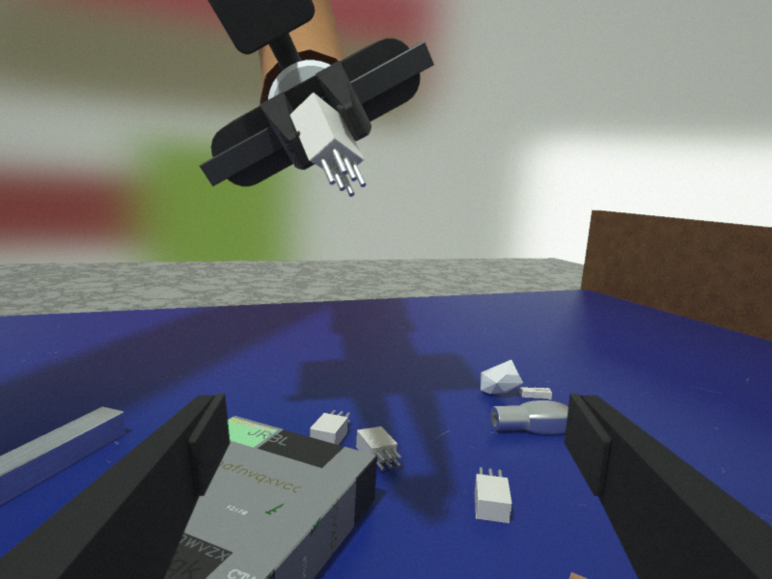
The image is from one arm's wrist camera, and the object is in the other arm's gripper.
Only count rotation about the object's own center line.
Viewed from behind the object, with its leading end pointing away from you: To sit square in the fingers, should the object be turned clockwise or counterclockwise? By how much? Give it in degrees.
Counterclockwise, 20°
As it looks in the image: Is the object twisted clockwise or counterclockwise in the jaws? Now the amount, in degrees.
Counterclockwise, 20°
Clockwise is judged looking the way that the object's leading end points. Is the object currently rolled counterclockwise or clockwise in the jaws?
Clockwise
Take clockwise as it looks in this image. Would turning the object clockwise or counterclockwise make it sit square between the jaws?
Clockwise
